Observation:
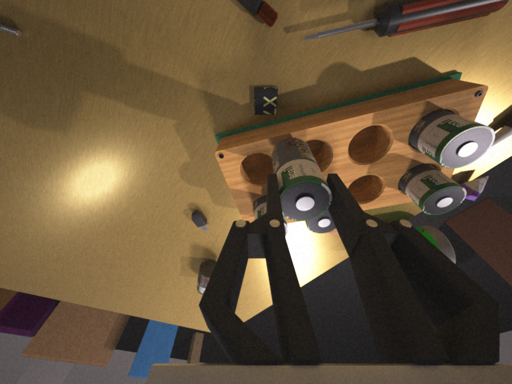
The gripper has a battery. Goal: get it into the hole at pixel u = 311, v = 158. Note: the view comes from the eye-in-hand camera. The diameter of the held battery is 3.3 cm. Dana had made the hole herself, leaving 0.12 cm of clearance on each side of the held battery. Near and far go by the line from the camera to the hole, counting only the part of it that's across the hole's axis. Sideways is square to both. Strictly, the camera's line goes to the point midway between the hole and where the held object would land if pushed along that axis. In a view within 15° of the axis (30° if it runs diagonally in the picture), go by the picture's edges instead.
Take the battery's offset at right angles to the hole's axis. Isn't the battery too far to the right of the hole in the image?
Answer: No
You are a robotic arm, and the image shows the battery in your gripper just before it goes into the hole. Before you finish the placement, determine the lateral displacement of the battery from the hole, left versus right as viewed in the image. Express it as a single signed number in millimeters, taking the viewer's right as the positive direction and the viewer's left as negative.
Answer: -15.7 mm
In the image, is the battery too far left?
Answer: Yes
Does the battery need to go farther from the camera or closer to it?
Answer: Farther from the camera, by 16.3 mm.
